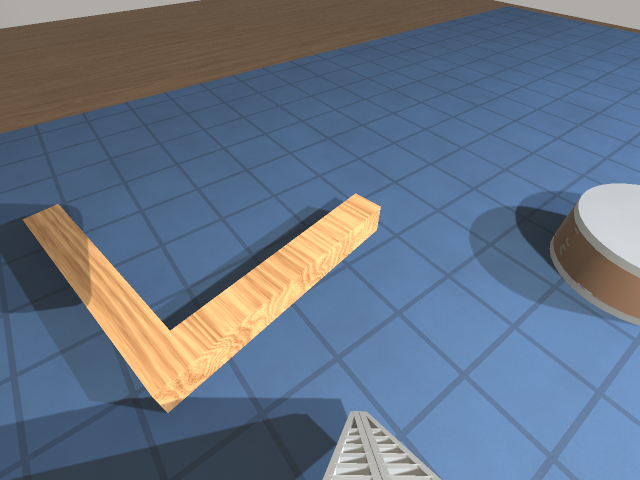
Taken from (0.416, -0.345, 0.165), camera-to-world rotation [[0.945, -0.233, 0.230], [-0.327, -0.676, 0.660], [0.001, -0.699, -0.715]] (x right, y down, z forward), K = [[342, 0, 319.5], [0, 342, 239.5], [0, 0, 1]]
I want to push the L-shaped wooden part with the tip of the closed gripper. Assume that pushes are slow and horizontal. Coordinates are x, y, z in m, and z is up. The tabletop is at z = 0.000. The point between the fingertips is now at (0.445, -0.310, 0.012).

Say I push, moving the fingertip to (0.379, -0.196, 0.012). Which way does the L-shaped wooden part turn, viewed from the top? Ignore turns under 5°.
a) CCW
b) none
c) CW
b

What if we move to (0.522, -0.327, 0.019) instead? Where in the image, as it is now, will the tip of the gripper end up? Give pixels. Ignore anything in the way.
(545, 397)

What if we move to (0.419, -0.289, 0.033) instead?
(279, 377)

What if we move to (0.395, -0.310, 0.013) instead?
(235, 474)

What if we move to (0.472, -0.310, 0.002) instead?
(411, 412)
